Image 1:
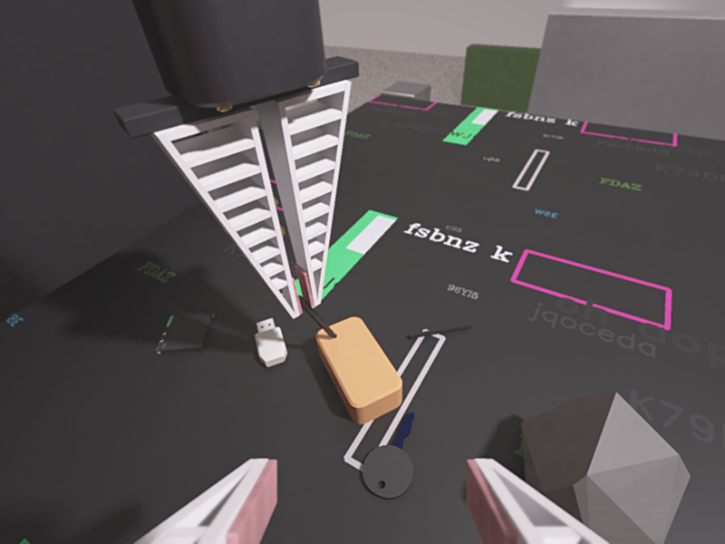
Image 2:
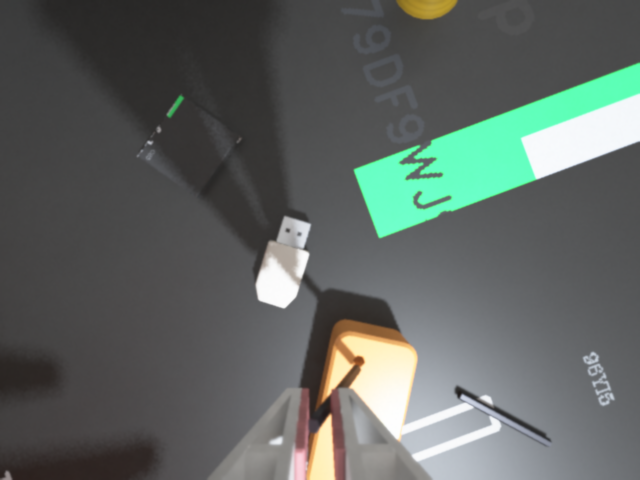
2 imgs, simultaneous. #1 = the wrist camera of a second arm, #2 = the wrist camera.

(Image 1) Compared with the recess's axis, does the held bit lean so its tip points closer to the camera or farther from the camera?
Farther
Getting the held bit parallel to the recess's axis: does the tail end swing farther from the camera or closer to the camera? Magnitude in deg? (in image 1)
Farther, 6°
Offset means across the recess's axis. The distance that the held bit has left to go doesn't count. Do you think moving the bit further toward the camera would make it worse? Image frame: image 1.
Yes
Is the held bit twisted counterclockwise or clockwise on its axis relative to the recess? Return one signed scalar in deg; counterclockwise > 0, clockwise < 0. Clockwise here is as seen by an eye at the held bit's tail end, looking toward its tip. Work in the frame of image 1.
12
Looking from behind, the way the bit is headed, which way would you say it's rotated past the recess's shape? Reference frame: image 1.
Counterclockwise.
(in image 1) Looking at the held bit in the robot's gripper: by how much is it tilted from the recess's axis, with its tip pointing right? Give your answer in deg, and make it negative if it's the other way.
20
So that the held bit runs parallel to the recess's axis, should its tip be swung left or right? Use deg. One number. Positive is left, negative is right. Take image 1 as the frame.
20
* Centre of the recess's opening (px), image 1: (333, 335)
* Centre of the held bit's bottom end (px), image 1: (333, 335)
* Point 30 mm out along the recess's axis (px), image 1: (328, 303)
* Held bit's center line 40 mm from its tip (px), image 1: (302, 302)
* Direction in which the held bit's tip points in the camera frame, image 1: [0.36, 0.57, 0.74]
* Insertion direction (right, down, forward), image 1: [0.05, 0.74, 0.67]
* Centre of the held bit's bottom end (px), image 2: (356, 369)
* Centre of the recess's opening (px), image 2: (359, 361)
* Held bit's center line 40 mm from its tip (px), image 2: (320, 416)
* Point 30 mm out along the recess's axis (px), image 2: (371, 400)
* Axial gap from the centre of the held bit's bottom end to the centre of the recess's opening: 2.9 mm
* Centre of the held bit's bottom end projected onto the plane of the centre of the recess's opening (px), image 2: (355, 366)
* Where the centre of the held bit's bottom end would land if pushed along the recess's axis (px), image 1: (333, 338)
